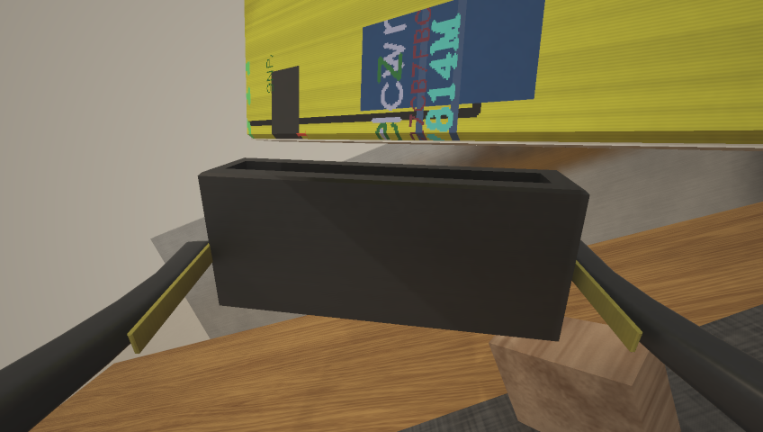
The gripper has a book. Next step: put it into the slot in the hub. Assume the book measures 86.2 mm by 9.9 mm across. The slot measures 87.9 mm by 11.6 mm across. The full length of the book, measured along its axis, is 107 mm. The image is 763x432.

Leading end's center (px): (398, 143)
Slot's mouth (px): (380, 170)
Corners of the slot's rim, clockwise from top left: (224, 168), (245, 160), (540, 173), (552, 183)
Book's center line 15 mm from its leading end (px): (403, 46)
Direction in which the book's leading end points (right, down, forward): [-0.04, 0.98, 0.17]
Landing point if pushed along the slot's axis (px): (396, 218)
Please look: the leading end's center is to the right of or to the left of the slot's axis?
Right
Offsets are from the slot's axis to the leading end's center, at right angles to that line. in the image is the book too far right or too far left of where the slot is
too far right
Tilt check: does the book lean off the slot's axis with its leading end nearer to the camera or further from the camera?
Nearer
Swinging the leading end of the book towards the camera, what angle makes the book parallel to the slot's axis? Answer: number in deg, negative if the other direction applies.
-9
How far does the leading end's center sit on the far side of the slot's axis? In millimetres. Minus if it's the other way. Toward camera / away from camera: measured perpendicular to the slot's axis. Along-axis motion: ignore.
-39
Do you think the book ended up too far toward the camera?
Yes
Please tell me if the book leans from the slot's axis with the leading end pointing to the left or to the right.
Left
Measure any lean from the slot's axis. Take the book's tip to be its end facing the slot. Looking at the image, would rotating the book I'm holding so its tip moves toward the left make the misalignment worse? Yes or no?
Yes
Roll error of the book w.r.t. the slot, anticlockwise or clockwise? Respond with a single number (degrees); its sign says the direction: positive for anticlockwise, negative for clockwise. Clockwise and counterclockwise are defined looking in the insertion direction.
-35
